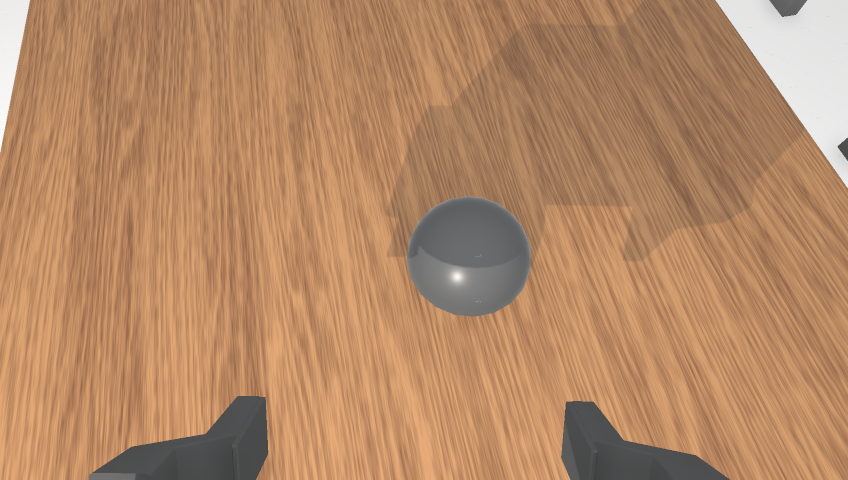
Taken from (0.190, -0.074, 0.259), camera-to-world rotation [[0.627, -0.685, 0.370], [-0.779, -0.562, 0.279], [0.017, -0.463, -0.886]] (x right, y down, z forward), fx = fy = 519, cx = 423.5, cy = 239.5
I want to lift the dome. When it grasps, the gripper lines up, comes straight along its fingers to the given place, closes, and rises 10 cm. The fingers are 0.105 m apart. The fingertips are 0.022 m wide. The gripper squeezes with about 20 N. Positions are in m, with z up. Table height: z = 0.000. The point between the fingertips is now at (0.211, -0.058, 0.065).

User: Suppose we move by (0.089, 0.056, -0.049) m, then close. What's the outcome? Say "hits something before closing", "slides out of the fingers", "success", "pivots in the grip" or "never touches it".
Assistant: success

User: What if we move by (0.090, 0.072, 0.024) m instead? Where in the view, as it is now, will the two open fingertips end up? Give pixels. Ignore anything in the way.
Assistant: (293, 124) and (545, 130)

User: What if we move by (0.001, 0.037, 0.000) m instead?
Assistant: (200, 357) and (480, 361)

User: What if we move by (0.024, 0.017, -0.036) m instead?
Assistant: (300, 366) and (537, 370)

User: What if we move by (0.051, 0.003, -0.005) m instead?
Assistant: (359, 317) and (620, 321)
